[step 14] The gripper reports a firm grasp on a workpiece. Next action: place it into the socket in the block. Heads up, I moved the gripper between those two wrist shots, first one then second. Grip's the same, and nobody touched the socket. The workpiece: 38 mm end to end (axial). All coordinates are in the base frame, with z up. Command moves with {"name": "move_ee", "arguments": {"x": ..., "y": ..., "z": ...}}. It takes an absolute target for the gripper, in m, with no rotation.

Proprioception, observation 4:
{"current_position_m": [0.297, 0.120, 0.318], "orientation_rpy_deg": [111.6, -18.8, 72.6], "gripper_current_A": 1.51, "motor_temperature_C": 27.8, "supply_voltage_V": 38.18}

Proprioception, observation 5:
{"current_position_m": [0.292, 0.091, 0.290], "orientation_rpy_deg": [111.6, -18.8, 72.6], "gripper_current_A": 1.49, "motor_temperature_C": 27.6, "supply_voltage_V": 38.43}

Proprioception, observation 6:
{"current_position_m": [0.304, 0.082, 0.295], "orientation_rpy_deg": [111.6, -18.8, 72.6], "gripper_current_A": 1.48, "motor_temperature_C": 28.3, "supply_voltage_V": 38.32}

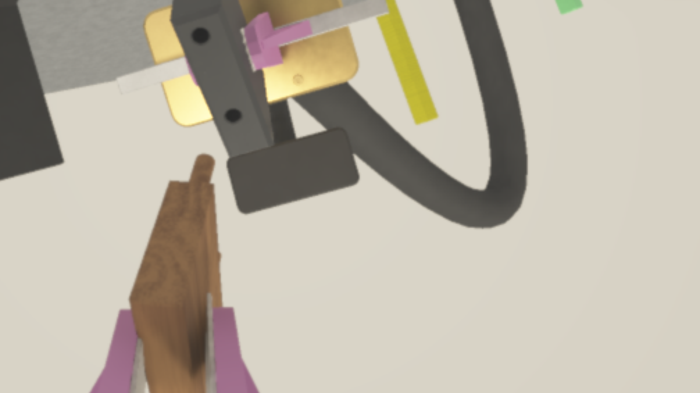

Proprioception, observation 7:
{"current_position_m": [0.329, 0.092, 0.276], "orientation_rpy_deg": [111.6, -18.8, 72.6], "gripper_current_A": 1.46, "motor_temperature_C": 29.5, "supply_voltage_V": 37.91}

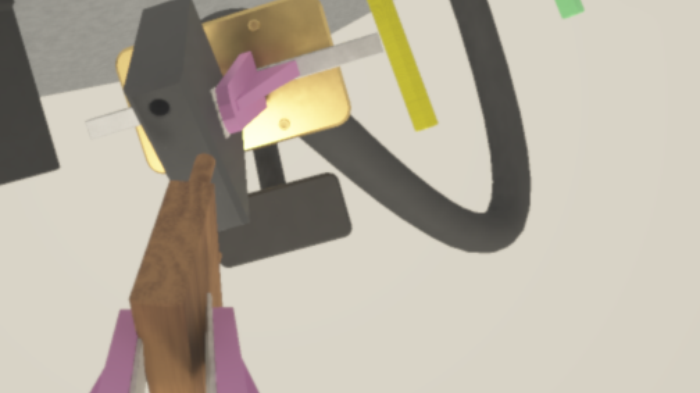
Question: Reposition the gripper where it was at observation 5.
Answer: {"name": "move_ee", "arguments": {"x": 0.292, "y": 0.091, "z": 0.290}}
